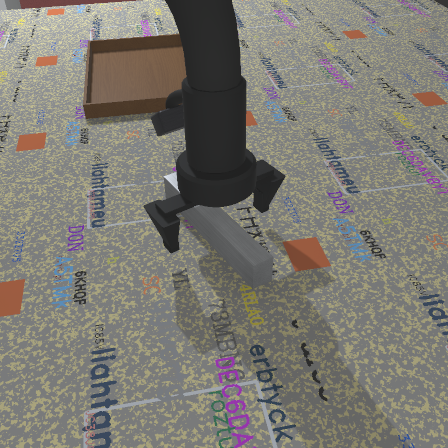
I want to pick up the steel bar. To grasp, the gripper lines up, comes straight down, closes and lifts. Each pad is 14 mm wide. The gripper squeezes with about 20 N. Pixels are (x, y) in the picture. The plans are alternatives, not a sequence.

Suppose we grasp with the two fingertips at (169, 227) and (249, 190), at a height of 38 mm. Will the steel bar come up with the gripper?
No.

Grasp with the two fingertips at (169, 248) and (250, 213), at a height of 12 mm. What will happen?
It's held firmly, and lifts cleanly.

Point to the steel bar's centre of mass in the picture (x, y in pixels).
(213, 224)
